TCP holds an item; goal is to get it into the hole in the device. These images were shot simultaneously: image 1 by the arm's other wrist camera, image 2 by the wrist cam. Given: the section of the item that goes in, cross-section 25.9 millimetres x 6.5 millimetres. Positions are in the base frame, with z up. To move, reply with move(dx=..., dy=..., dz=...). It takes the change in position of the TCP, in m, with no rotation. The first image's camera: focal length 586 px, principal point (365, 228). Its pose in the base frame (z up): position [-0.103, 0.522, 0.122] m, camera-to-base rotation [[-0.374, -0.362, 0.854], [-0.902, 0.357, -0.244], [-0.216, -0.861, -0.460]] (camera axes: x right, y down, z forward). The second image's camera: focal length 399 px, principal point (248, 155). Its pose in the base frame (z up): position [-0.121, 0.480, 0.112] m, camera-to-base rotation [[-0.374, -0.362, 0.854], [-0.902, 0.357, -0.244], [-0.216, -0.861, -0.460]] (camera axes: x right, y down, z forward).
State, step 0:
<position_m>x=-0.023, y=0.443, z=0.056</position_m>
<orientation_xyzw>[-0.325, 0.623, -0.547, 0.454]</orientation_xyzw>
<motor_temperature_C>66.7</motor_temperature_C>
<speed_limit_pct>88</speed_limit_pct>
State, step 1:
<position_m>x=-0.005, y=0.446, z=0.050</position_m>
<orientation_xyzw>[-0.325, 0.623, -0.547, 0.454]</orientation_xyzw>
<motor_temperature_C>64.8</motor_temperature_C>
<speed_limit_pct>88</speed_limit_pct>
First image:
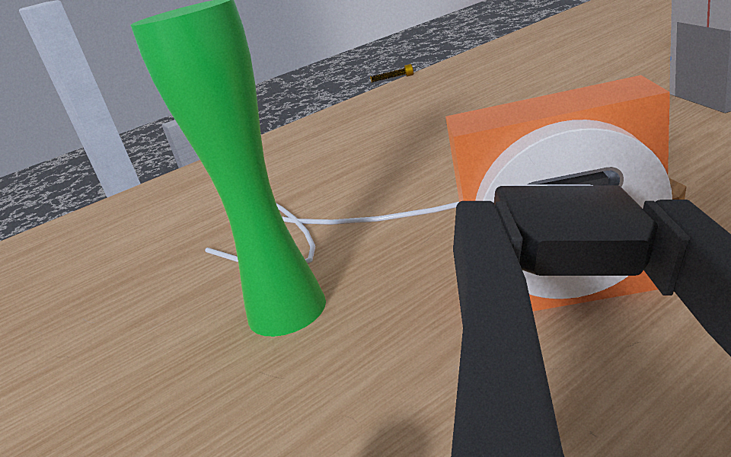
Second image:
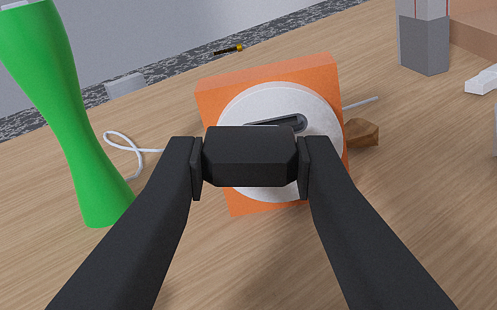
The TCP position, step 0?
x=-0.023, y=0.443, z=0.056
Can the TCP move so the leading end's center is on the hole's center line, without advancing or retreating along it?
move(dx=-0.003, dy=-0.008, dz=-0.004)
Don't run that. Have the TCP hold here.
move(dx=0.000, dy=0.000, dz=0.000)
